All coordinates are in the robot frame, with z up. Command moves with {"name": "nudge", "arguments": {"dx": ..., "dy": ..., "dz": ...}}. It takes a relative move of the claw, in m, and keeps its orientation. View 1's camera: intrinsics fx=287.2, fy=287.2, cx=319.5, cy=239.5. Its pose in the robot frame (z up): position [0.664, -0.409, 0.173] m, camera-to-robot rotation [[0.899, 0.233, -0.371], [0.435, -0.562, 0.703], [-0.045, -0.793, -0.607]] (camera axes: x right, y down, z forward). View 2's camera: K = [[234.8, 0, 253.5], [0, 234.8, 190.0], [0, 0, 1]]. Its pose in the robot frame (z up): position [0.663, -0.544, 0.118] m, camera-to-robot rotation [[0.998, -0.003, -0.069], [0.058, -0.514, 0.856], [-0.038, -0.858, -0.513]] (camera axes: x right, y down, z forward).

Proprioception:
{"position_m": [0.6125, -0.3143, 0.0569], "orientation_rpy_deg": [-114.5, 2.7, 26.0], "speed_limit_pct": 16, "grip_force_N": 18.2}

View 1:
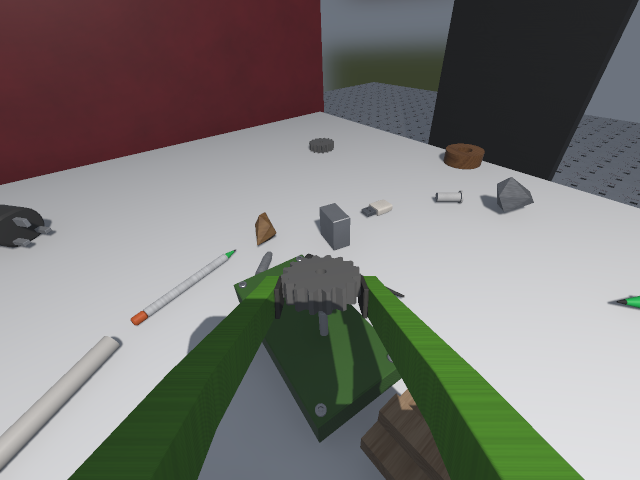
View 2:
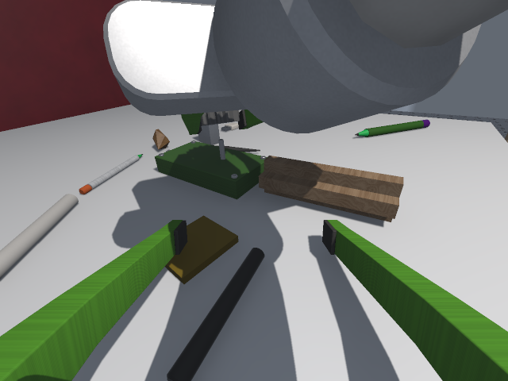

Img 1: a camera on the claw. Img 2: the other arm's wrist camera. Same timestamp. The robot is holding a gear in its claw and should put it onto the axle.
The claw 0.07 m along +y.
{"name": "nudge", "arguments": {"dx": 0.0000, "dy": 0.0700, "dz": 0.0000}}
